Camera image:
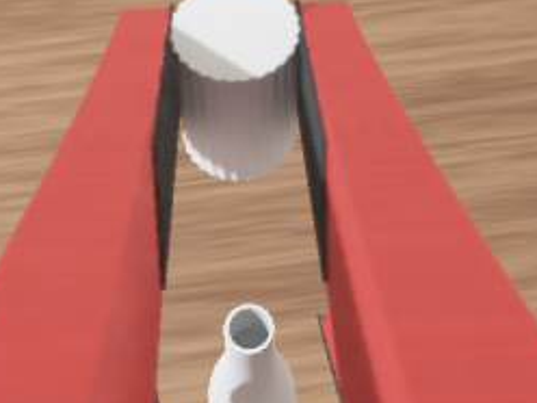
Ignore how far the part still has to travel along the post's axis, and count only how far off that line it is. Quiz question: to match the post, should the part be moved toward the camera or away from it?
Away from it

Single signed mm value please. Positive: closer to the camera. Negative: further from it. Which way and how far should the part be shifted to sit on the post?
-1.9

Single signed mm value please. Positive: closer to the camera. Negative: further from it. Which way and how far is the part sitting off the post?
1.9
